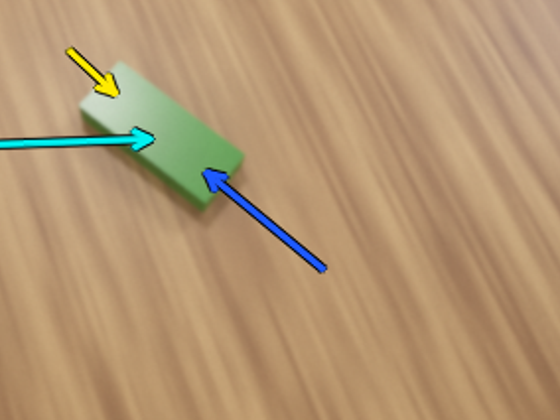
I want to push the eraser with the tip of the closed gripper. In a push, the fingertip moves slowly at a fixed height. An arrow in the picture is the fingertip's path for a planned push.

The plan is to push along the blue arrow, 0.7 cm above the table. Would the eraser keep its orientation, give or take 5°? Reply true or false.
true
